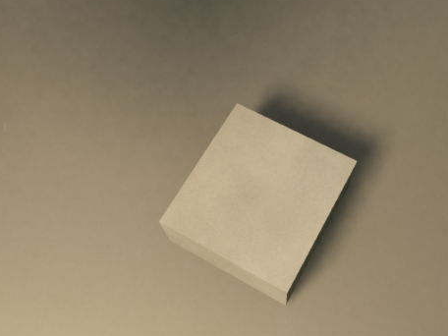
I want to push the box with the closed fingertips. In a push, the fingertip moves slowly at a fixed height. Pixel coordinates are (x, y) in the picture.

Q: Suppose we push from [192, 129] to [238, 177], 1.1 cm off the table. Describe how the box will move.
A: It slides along with almost no turn.
